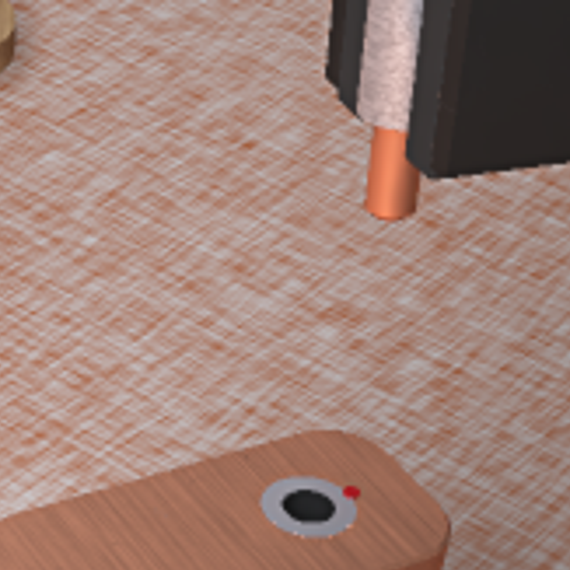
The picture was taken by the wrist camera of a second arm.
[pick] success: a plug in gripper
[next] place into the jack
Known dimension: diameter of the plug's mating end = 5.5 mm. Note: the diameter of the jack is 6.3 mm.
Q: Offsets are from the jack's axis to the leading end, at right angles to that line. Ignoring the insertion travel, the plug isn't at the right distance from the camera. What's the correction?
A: Bring it closer to the camera.

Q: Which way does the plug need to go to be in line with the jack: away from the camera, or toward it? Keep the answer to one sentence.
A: It needs to go toward the camera.

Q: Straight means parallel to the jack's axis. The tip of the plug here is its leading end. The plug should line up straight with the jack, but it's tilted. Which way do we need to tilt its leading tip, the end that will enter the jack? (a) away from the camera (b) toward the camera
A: a

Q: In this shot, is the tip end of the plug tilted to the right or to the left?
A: It's tilted to the right.

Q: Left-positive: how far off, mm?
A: -2.7 mm

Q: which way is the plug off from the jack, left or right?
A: right
